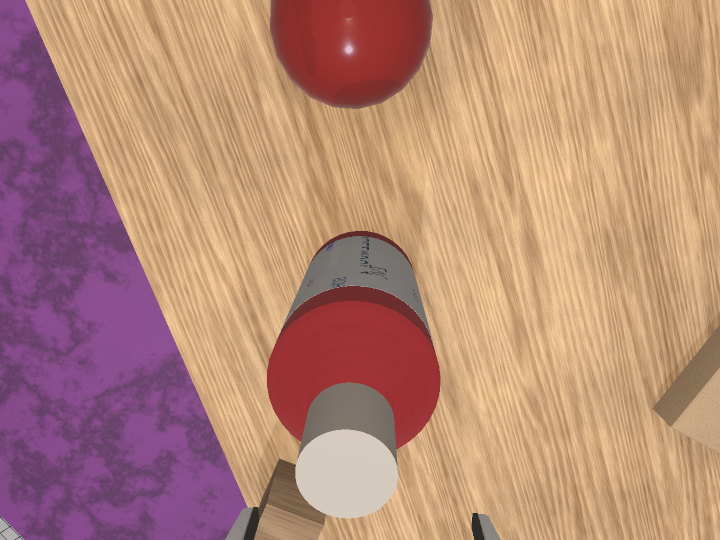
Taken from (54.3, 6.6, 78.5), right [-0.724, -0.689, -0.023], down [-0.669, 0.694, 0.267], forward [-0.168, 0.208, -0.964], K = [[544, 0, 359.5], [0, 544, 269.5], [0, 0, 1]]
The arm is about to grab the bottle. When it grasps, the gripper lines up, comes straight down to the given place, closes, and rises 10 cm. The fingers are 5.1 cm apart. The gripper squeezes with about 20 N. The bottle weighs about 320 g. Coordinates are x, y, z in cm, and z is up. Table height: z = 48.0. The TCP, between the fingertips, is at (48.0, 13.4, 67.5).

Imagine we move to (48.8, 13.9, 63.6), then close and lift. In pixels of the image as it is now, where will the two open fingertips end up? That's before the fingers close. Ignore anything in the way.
(255, 422) and (420, 426)

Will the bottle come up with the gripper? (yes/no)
yes
